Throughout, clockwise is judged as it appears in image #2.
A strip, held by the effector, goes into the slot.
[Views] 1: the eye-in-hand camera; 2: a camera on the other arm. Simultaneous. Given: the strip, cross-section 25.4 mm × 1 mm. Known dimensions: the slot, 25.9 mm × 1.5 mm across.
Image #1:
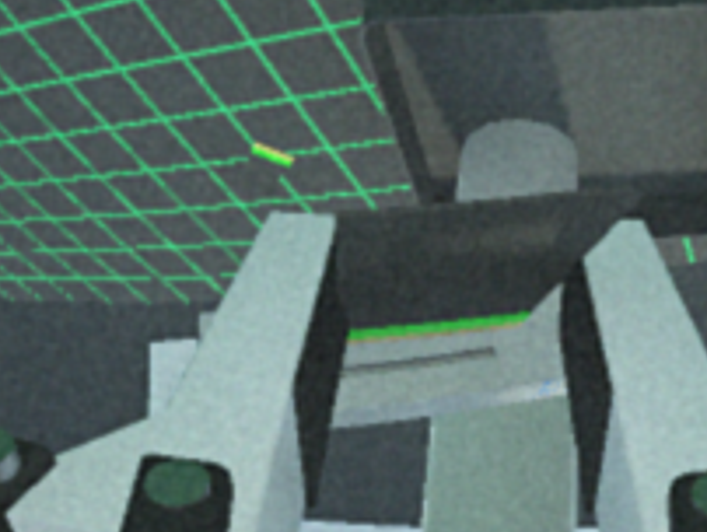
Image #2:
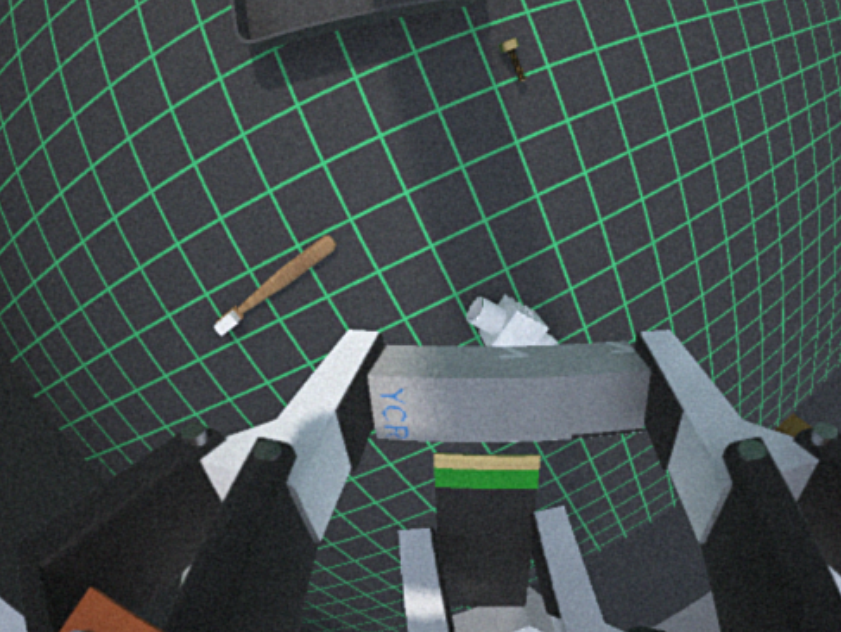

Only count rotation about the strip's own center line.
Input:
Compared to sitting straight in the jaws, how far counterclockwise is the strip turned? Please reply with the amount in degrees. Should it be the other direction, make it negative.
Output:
-8.7
